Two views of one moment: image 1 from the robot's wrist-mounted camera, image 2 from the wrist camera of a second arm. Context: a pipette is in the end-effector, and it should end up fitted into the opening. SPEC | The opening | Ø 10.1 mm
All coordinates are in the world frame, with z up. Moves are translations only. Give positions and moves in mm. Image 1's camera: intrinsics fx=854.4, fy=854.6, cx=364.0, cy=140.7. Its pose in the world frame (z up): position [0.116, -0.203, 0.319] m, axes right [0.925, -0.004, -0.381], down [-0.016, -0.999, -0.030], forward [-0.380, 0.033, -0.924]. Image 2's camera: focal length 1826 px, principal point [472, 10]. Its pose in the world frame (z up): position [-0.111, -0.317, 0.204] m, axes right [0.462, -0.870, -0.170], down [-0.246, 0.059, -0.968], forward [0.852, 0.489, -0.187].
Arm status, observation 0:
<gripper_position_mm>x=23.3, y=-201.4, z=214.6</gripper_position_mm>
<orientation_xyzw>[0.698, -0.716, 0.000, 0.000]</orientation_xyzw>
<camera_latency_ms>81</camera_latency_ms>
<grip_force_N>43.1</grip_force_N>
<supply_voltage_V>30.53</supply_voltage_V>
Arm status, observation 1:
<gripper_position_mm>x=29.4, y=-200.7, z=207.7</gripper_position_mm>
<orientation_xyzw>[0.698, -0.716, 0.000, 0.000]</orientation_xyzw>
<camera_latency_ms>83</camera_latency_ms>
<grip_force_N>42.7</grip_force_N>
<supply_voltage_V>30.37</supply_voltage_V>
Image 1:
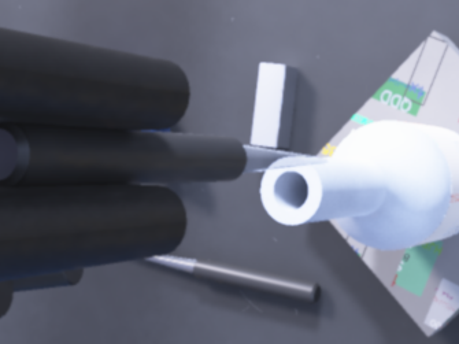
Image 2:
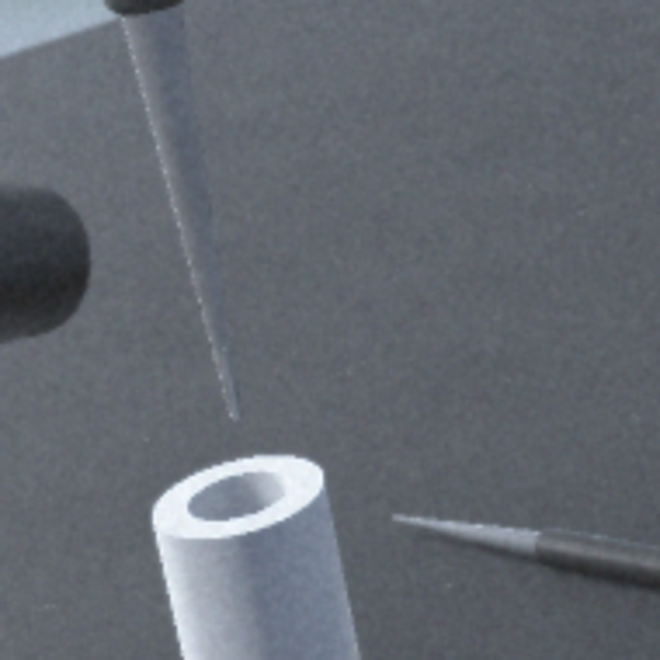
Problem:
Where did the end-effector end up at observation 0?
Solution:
x=23.3, y=-201.4, z=214.6
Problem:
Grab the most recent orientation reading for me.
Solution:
[0.698, -0.716, 0.000, 0.000]
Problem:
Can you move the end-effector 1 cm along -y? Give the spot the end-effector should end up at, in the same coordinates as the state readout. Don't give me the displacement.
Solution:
x=29.4, y=-210.7, z=207.7
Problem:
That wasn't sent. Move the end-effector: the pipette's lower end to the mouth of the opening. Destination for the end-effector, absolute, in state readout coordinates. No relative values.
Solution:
x=18.5, y=-208.0, z=205.1
